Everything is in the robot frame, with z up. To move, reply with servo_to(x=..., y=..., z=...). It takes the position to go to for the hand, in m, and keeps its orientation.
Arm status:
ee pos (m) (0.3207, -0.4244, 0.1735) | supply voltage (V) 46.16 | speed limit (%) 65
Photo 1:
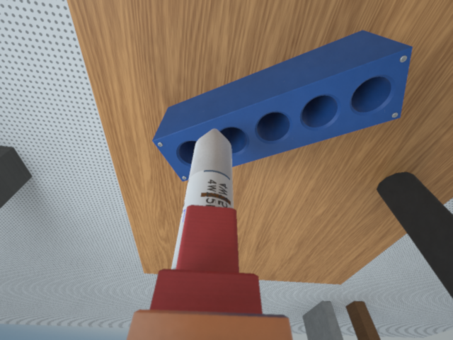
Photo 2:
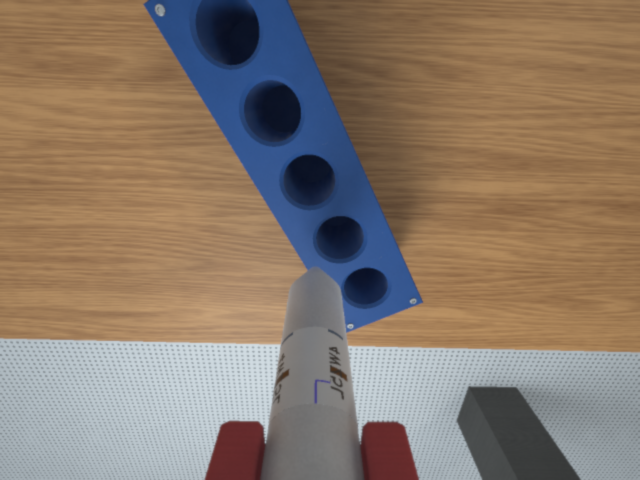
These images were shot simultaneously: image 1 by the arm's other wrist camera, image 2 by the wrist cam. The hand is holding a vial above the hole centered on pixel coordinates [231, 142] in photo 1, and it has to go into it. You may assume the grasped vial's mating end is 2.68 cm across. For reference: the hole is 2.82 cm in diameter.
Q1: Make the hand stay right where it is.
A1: servo_to(x=0.3207, y=-0.4244, z=0.1735)
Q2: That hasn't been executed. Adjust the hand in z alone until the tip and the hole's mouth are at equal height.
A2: servo_to(x=0.3207, y=-0.4244, z=0.1639)
